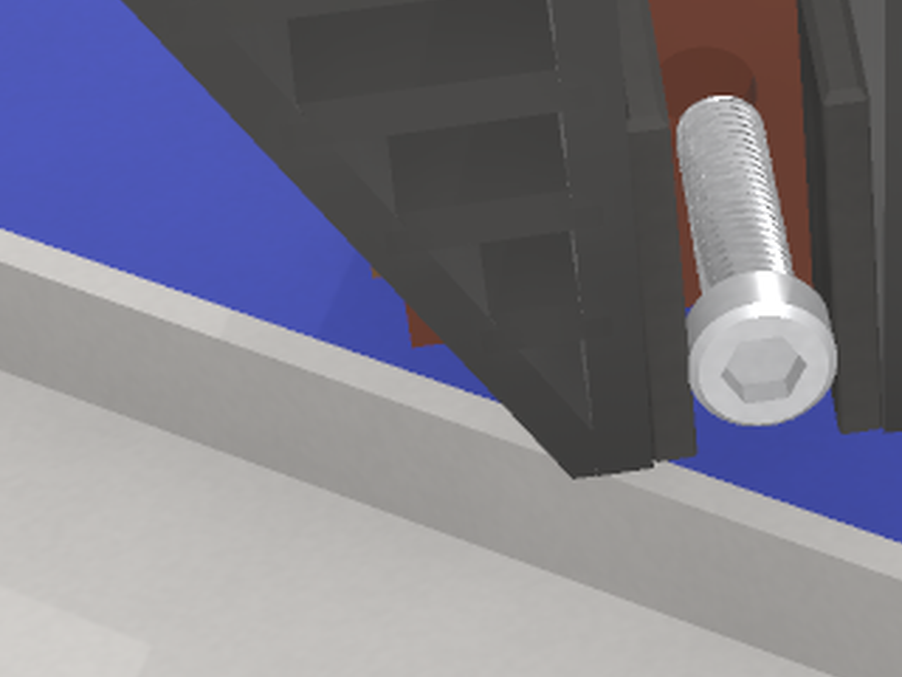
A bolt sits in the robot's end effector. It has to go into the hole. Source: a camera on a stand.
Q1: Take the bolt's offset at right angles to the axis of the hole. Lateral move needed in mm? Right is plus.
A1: -1 mm
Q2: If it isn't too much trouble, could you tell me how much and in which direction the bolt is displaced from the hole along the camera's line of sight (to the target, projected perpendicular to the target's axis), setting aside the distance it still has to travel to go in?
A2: 2 mm away from the camera
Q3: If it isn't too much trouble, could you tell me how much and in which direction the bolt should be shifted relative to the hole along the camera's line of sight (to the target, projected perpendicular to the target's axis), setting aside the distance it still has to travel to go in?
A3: 2 mm toward the camera
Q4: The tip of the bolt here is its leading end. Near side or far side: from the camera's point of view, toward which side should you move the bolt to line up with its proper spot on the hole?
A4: Near side
